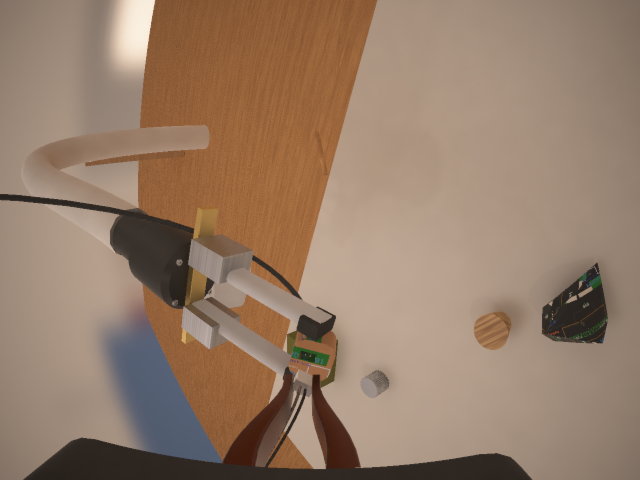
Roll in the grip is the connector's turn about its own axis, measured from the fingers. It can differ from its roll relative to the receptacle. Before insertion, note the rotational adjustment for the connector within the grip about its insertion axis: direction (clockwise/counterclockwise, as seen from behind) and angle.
Counterclockwise, 28°
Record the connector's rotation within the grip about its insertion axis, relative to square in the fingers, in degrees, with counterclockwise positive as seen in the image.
-28°
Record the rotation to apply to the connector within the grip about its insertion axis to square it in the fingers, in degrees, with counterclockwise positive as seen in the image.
+28°
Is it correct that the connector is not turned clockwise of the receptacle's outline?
No
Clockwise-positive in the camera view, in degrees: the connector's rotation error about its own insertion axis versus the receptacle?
13°
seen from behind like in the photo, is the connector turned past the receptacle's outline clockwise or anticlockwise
clockwise
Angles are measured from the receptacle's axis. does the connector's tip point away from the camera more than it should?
yes
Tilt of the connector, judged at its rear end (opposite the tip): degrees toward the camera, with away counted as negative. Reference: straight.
16°
